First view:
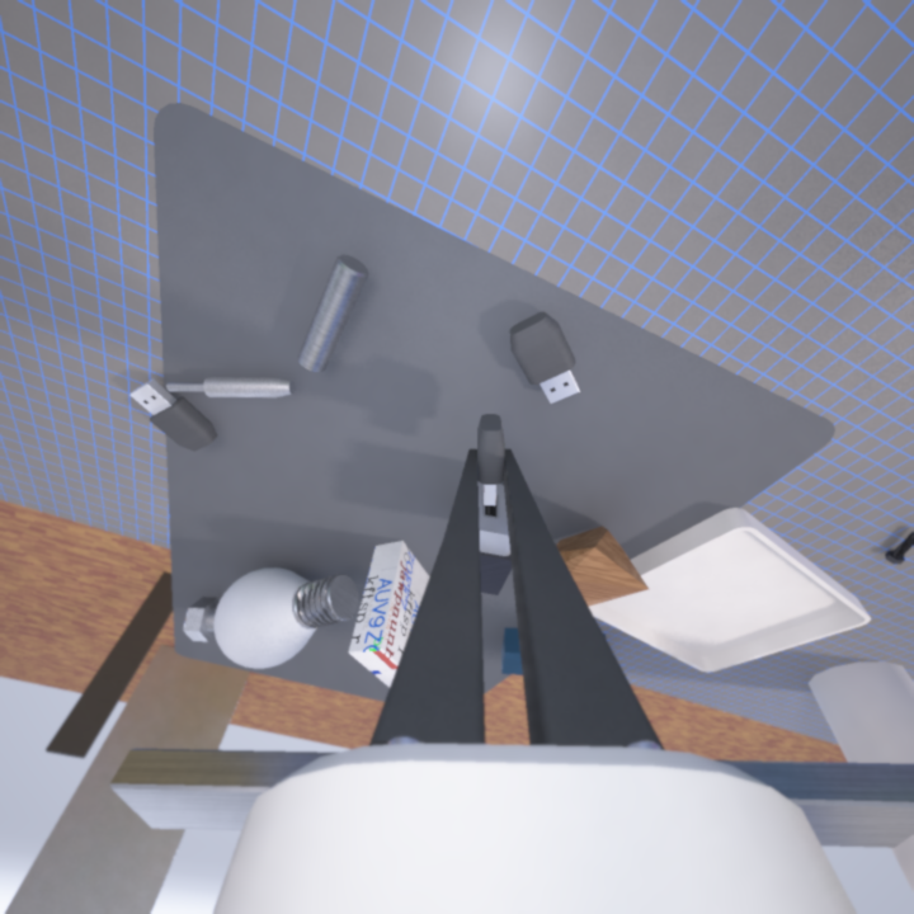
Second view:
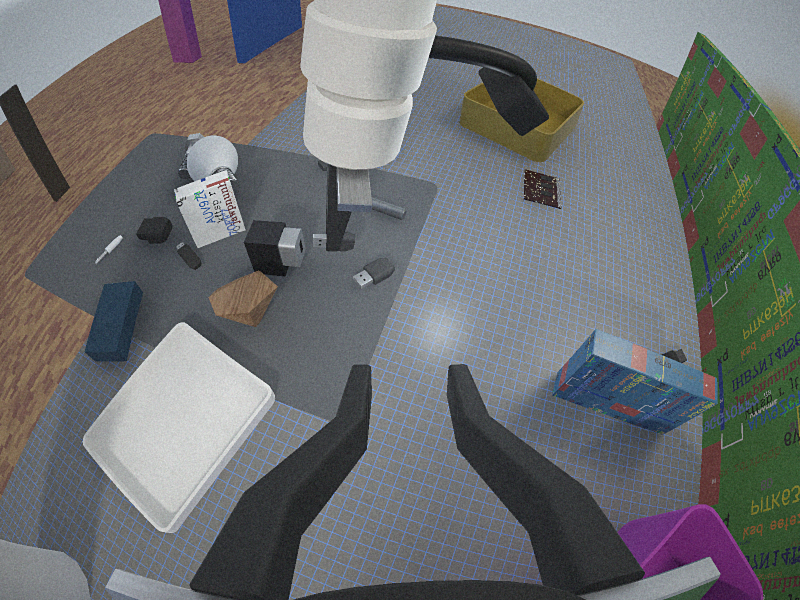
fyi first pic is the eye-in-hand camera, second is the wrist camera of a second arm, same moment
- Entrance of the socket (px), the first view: (491, 504)
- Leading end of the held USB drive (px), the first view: (489, 496)
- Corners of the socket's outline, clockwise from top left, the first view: (485, 493), (496, 495), (496, 517), (484, 515)
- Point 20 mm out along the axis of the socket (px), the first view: (503, 472)
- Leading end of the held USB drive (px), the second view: (313, 240)
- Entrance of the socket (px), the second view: (301, 246)
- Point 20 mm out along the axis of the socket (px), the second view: (324, 248)
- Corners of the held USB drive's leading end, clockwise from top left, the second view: (313, 233), (313, 237), (312, 247), (312, 243)
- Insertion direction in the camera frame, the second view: [-0.99, -0.11, 0.02]
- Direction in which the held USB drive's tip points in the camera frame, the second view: [-0.97, -0.01, -0.25]
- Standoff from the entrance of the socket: 10.0 mm
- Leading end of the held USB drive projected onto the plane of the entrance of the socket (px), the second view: (301, 239)
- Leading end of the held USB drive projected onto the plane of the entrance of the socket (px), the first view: (483, 512)
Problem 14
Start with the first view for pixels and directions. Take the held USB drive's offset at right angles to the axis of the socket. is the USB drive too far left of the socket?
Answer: yes
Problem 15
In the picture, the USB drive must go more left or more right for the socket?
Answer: More right
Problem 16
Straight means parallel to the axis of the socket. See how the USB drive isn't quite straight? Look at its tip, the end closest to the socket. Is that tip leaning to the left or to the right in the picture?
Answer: Right
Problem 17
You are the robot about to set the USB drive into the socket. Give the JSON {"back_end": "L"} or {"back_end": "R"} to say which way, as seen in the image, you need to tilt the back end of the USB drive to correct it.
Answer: {"back_end": "R"}
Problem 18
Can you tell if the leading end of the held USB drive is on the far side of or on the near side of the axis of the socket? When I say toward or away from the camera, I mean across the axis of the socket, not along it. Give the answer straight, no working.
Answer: Near side
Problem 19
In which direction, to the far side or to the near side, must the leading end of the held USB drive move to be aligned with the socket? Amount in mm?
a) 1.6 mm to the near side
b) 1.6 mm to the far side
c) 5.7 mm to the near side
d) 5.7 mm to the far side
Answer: d
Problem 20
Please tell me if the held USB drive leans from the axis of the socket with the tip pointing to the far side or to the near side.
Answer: Near side
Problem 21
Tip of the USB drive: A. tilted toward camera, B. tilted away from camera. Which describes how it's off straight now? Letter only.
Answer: A
